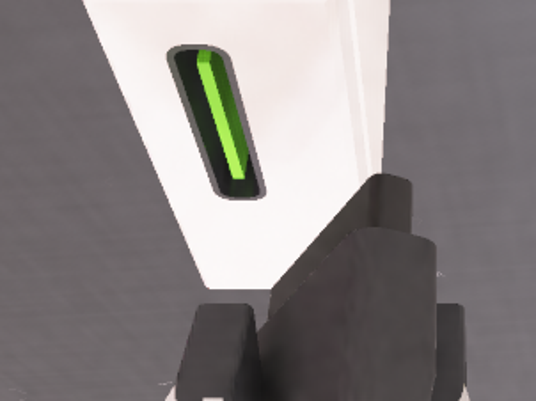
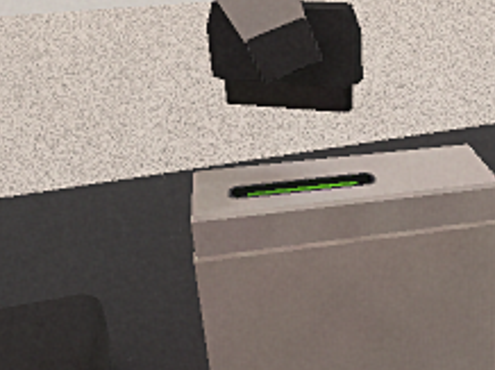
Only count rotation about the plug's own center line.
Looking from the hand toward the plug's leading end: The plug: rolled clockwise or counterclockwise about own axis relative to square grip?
clockwise

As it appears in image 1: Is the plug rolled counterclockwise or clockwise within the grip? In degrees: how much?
27° clockwise
